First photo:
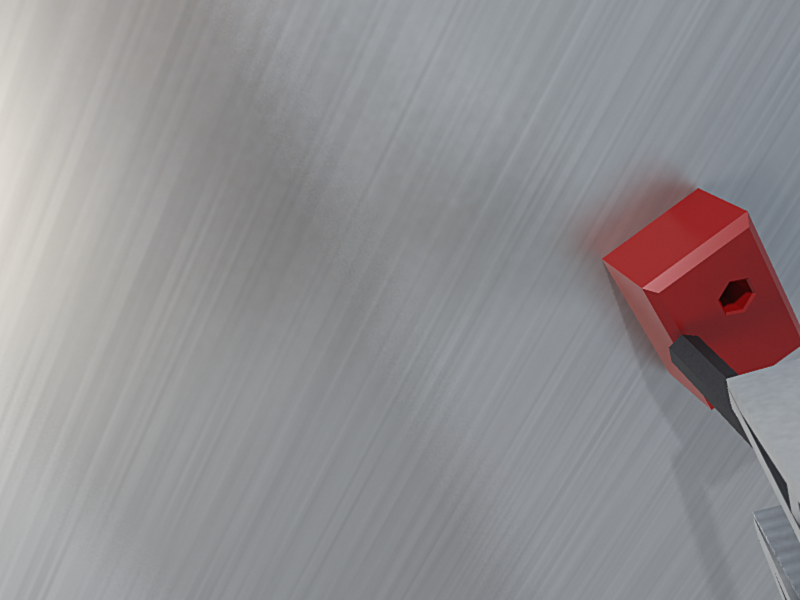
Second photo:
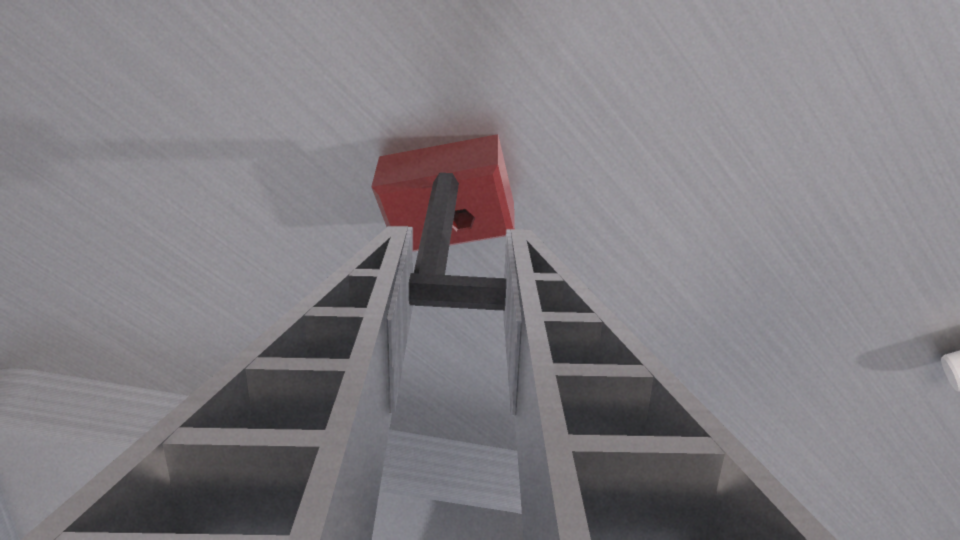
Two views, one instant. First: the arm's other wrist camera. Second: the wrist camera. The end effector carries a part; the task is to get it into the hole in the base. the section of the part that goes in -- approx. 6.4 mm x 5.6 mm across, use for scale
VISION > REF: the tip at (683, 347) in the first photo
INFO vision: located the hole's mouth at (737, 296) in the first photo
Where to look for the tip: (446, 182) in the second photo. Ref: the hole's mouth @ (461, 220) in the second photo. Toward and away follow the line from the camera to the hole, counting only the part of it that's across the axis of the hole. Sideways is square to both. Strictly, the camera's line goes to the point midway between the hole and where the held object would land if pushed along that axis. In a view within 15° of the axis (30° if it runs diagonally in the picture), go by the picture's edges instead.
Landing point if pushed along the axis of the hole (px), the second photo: (446, 177)
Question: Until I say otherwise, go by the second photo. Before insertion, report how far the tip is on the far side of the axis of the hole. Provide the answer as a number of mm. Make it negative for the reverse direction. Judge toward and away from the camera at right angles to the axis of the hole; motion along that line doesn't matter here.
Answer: -12.6
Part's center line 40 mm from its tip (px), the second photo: (428, 275)
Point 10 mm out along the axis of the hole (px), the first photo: (773, 319)
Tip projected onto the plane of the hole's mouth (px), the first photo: (677, 342)
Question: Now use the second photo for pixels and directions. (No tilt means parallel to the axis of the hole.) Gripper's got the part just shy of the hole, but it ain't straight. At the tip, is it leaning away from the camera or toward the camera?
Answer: Away
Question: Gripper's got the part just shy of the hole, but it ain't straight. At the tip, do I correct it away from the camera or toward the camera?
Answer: Toward
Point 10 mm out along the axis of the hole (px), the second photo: (459, 243)
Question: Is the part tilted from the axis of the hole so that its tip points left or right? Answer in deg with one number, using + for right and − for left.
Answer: 2
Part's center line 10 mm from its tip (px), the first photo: (712, 376)
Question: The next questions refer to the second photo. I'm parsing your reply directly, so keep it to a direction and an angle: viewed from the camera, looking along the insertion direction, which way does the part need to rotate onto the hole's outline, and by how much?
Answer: counterclockwise 14°
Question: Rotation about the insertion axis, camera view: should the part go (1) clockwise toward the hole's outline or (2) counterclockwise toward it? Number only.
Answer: 2
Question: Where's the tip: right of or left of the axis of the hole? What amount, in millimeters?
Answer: Left, 4.6 mm
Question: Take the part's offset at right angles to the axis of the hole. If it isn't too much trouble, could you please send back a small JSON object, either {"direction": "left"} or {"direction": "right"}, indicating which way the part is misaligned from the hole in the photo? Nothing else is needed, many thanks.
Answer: {"direction": "left"}
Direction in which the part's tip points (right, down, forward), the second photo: [0.05, -0.58, 0.81]
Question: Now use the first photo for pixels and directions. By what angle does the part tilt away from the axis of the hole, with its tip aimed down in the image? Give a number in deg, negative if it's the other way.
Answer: -5
